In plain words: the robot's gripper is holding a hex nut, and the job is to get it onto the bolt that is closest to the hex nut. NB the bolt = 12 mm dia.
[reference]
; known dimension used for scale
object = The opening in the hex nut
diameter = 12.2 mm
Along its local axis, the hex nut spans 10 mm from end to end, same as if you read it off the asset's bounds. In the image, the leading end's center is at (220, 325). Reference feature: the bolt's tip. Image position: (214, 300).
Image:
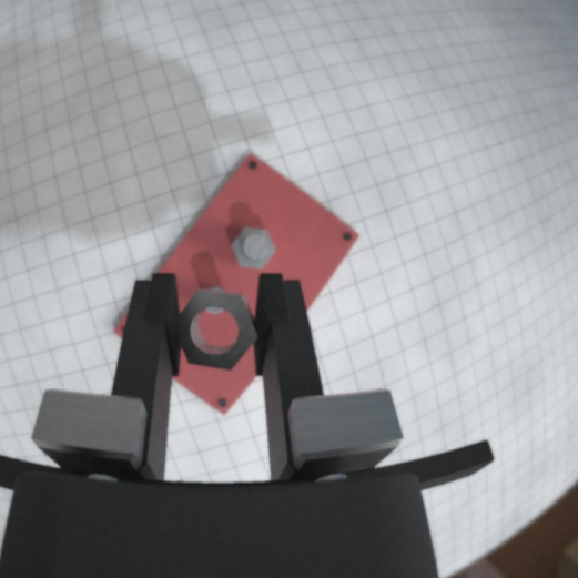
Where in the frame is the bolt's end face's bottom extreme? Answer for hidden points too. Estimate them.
(214, 313)
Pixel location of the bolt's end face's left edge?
(201, 300)
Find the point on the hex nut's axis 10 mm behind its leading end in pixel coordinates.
(214, 331)
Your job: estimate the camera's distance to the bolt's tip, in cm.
16.9 cm
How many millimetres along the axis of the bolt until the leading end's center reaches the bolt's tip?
Hard to tell when looking along the axis: about 58 to 75 mm. A look from the side would help.
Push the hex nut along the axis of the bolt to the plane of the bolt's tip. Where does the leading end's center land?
(221, 305)
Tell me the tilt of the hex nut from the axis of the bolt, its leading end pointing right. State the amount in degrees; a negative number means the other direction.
8
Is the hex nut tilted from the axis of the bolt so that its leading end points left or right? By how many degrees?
right, 8°
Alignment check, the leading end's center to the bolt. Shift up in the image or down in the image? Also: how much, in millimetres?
up, 2.2 mm
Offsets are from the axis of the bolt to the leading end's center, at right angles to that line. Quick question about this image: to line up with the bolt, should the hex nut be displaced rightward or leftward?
It should be displaced leftward.
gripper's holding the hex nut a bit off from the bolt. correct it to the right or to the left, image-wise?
to the left
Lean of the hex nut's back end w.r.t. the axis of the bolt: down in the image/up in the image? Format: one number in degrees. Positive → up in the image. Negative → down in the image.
-1
